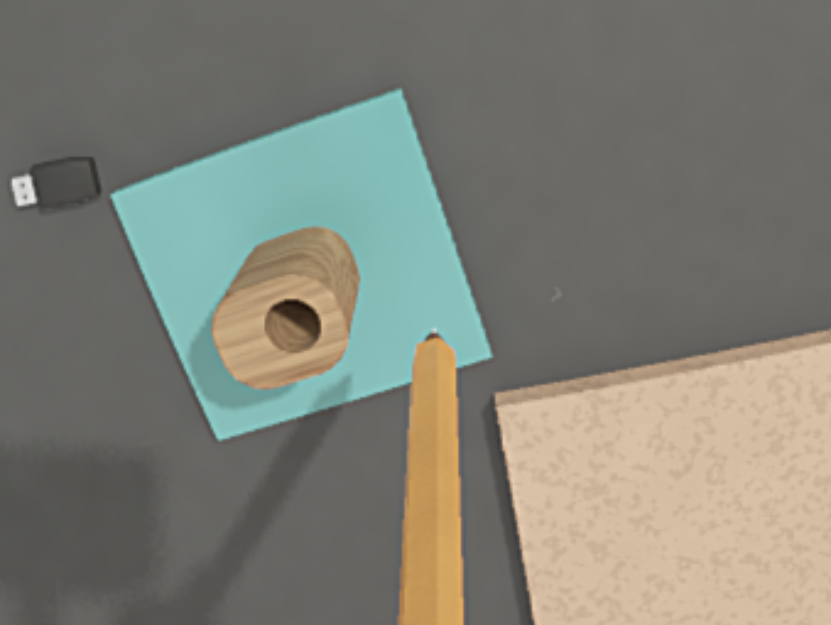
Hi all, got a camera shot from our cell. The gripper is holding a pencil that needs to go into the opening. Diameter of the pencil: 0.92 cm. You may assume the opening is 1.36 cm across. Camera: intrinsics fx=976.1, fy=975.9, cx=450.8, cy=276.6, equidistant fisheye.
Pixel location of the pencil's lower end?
(434, 331)
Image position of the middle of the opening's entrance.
(292, 326)
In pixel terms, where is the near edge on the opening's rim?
(296, 299)
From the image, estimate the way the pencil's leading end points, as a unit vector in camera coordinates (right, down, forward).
[-0.01, -0.38, 0.93]
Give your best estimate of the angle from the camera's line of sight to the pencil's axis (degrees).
25°
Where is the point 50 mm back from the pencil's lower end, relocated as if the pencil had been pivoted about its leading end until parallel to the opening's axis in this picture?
(436, 438)
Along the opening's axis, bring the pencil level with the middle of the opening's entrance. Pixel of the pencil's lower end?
(433, 308)
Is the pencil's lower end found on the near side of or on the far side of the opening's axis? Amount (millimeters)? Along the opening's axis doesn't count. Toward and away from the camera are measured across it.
near side, 10.5 mm
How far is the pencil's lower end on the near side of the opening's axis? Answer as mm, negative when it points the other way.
10.5
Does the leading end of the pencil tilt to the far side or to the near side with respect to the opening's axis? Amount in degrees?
near side, 4°
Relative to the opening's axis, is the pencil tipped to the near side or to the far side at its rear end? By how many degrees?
far side, 4°
